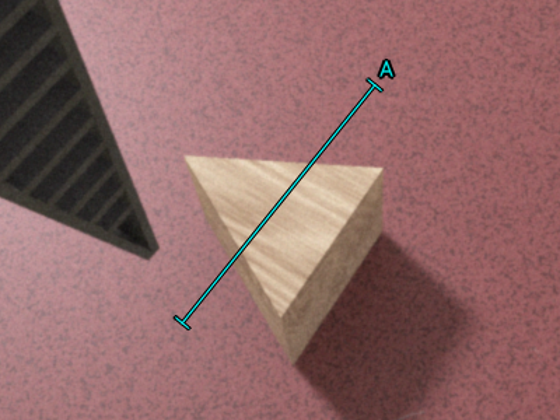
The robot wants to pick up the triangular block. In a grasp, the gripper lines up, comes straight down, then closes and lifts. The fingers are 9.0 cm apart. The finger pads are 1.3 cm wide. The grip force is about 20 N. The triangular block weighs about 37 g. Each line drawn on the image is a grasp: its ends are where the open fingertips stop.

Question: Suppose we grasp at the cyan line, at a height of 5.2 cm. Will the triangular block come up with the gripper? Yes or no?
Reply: No
